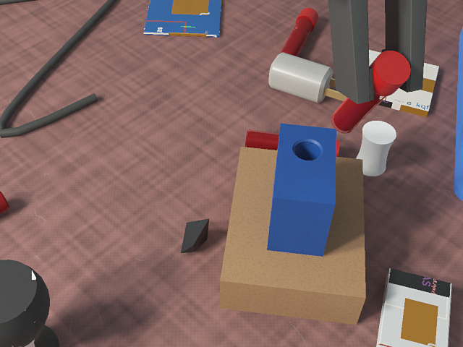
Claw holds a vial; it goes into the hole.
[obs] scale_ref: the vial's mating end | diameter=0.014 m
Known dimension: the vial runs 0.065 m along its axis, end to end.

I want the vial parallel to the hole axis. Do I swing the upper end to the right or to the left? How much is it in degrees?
14° left
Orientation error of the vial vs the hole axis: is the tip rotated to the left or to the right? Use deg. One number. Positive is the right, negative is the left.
-14
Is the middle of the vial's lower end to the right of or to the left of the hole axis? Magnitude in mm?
16.1 mm right
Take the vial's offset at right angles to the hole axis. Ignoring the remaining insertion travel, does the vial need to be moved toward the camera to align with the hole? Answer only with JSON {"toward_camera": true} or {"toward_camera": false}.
{"toward_camera": true}
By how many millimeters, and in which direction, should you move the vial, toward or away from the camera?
9.5 mm toward the camera
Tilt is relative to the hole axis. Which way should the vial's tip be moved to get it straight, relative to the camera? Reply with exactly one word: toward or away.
toward
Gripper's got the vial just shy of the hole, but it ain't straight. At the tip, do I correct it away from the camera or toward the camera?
Toward
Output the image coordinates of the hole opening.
(307, 149)
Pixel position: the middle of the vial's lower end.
(343, 122)
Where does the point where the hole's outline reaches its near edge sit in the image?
(305, 158)
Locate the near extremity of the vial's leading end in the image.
(340, 132)
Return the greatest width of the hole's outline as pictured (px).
27
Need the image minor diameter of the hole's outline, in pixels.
19
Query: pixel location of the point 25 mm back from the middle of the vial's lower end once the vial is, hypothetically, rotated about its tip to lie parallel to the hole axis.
(350, 86)
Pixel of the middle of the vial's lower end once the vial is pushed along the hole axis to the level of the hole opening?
(338, 142)
